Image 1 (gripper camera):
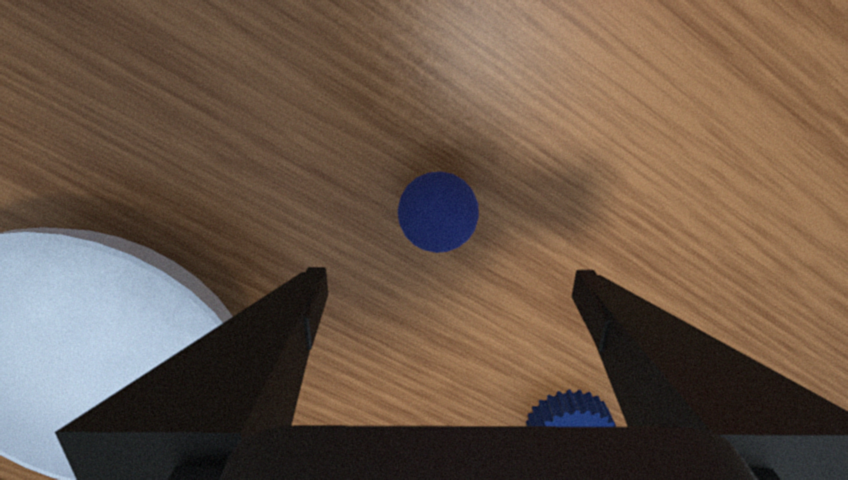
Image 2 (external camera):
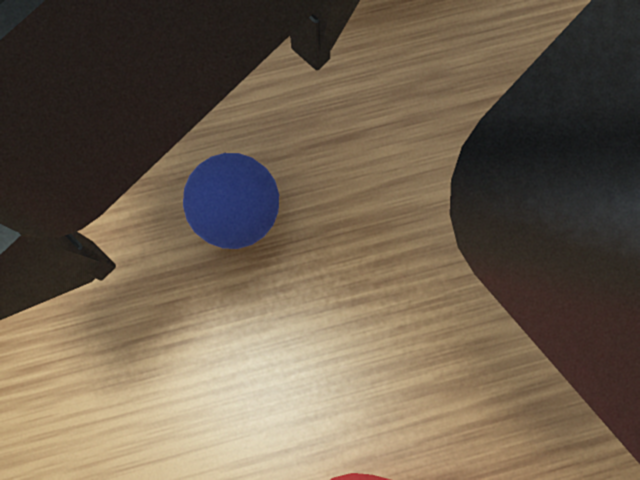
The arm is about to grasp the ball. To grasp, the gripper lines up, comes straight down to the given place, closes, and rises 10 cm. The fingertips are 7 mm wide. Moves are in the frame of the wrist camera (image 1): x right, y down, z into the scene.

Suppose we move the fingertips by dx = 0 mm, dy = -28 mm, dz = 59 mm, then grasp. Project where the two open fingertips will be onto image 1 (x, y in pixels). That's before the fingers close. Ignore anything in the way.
(356, 202) and (529, 204)

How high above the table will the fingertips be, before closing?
13 mm

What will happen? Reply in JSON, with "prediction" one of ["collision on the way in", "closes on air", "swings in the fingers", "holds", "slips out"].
{"prediction": "holds"}

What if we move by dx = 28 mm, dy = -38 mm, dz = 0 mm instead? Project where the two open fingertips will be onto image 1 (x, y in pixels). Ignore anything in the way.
(423, 152) and (668, 155)

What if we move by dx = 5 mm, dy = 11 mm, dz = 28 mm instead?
(356, 304) and (561, 306)

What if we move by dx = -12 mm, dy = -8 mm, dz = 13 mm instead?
(298, 251) and (523, 253)
